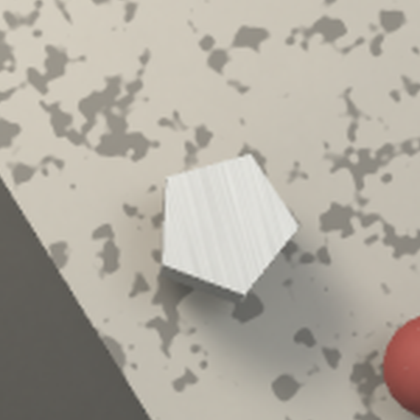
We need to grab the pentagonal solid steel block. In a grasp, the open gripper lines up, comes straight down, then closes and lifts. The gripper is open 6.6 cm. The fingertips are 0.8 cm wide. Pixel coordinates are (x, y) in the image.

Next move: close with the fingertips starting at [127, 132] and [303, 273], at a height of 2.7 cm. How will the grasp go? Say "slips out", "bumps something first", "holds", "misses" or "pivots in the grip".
holds
